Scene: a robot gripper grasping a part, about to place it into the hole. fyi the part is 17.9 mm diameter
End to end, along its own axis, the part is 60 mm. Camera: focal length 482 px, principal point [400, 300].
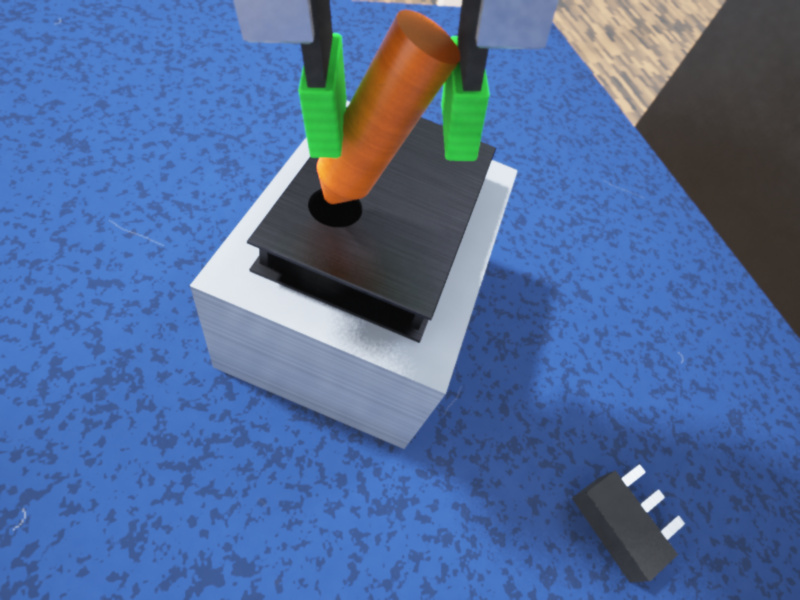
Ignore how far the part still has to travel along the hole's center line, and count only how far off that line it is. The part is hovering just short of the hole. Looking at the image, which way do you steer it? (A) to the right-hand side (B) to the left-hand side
A
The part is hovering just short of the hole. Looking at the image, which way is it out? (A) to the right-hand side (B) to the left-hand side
B
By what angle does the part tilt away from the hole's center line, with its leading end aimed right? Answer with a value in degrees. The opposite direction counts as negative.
-18
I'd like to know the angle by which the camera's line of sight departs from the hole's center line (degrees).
43°
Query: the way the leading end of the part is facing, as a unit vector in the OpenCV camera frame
[-0.50, 0.49, 0.71]
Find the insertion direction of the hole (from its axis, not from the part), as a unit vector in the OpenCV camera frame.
[-0.20, 0.53, 0.82]
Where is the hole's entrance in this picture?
[335, 206]
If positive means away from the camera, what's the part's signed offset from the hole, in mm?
-3.1 mm
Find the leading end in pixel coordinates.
[330, 198]
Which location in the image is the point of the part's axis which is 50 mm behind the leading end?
[409, 70]
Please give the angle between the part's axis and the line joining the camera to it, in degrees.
49°
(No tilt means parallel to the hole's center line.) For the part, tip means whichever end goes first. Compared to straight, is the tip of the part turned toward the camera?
Yes
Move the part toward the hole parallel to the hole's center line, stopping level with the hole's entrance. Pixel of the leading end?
[328, 212]
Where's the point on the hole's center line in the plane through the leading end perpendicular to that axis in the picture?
[337, 192]
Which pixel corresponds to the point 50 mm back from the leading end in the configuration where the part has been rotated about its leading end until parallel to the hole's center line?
[347, 51]
